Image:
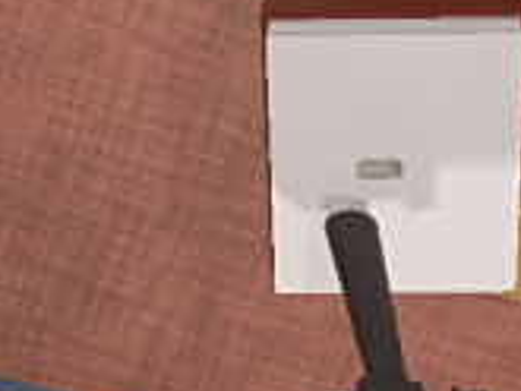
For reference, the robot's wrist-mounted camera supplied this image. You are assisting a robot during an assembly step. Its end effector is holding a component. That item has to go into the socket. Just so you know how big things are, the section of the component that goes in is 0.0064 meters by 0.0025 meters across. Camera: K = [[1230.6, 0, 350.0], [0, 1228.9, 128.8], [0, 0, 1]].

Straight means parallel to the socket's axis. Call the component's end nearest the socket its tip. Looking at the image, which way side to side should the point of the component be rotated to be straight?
Right
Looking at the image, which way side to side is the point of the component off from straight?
Left
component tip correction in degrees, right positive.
7
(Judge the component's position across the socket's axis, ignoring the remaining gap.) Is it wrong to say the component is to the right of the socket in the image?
Yes
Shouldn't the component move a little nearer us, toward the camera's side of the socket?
Yes
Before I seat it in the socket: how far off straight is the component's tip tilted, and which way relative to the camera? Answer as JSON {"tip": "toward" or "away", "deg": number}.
{"tip": "toward", "deg": 12}
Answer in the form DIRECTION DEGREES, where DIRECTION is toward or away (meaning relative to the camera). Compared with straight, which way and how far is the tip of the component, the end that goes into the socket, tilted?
toward 12
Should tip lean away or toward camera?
away
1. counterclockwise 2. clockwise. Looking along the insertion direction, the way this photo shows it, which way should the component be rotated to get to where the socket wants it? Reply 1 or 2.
1
